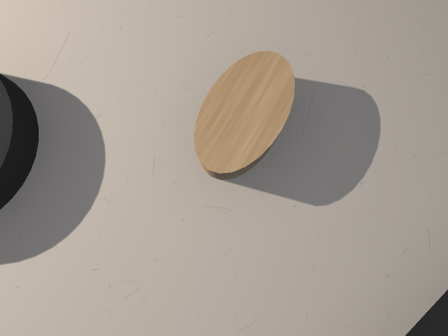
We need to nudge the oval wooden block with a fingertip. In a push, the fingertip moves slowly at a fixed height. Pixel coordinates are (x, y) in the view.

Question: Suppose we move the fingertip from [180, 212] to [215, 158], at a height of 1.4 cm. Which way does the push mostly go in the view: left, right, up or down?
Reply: up

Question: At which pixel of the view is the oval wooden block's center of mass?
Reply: [244, 116]

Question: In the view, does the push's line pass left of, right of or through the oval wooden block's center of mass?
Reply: Through it

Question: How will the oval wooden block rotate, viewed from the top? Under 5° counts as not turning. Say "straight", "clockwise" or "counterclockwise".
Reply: straight
